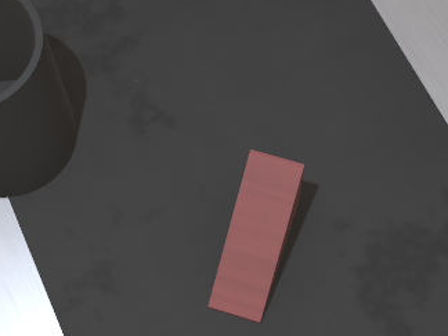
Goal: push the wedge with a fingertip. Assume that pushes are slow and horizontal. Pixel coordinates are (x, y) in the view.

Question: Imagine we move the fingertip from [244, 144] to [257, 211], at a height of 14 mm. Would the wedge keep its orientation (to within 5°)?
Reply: Yes.
